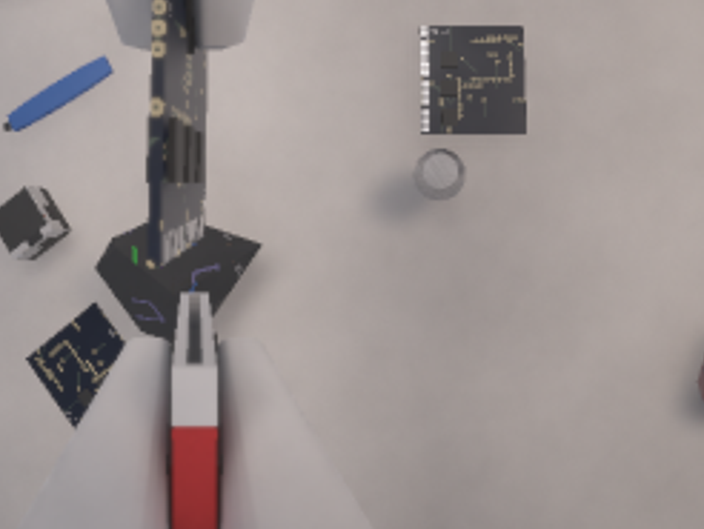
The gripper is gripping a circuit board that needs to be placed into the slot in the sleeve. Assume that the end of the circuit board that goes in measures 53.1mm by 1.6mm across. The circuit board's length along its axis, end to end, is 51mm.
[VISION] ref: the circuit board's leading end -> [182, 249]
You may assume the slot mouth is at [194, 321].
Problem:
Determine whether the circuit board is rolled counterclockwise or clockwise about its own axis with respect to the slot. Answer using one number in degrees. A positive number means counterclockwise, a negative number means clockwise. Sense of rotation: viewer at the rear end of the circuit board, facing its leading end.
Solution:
-6

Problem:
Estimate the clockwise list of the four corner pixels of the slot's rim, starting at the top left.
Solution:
[189, 295], [200, 295], [203, 363], [186, 363]

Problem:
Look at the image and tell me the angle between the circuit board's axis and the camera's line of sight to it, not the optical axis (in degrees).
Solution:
85

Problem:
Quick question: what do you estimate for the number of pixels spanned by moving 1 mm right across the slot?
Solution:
6.8

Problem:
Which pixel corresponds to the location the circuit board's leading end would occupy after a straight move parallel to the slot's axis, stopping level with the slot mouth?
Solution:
[182, 318]

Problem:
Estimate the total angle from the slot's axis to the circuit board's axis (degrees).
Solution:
1
